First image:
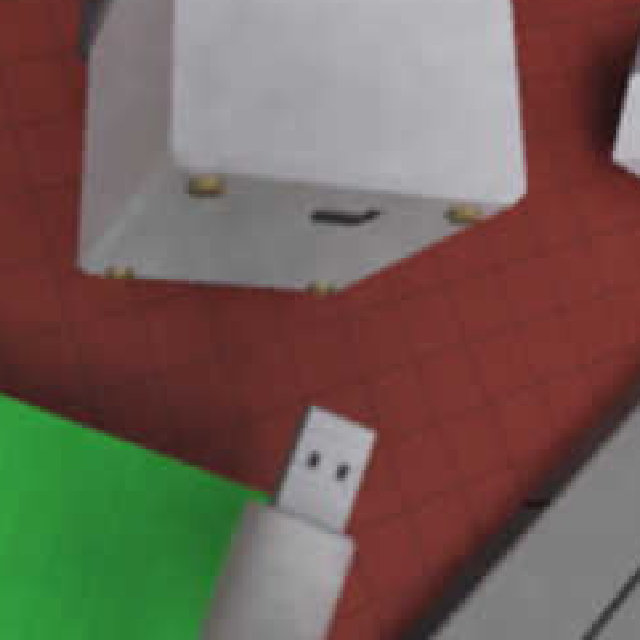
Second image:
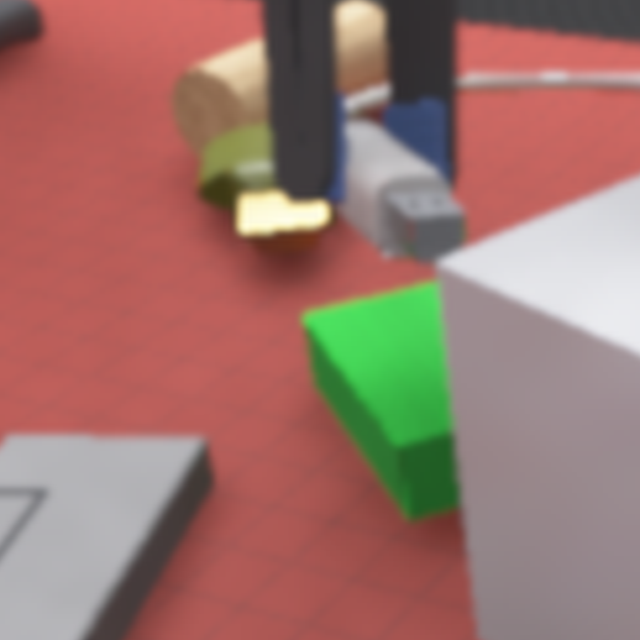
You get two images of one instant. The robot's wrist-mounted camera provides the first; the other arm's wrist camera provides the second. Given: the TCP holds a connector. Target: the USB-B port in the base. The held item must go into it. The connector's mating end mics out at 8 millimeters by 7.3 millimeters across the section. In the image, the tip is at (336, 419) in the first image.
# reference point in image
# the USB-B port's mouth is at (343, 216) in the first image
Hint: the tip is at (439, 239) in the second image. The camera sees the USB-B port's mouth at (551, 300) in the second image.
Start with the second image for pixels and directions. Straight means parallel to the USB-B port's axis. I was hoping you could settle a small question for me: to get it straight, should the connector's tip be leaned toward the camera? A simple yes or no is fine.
No
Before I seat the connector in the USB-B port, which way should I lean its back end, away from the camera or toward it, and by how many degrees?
Toward the camera, by 20 degrees.
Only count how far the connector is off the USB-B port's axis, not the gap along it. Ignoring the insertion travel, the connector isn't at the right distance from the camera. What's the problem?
It's too far from the camera.
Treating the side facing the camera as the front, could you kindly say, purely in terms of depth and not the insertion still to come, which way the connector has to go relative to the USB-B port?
Toward the front
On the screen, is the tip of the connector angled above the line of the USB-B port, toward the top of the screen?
No
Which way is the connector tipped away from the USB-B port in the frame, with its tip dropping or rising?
dropping
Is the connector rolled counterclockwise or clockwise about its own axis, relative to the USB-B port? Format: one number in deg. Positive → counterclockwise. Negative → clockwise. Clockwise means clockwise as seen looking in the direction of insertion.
8
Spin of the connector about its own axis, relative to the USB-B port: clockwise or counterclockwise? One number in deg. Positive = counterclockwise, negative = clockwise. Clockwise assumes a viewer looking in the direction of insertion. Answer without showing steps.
8
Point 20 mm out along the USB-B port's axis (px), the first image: (347, 376)
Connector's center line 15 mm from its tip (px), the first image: (291, 545)
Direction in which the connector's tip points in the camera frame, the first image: [0.35, -0.88, 0.31]
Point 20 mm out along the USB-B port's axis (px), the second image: (452, 257)
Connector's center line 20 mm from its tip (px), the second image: (397, 202)
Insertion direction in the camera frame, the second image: [0.74, 0.32, -0.59]
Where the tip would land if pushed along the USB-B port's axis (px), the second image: (562, 291)
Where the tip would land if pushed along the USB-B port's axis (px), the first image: (331, 213)
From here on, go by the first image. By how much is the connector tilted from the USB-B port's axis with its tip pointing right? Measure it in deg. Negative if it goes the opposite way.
21
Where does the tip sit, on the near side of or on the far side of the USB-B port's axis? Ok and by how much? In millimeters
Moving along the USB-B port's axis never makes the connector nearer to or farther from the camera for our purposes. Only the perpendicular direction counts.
1.3 mm to the near side
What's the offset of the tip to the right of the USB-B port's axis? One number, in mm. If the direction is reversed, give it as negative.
-1.4
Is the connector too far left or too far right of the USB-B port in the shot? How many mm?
Left, 1.4 mm
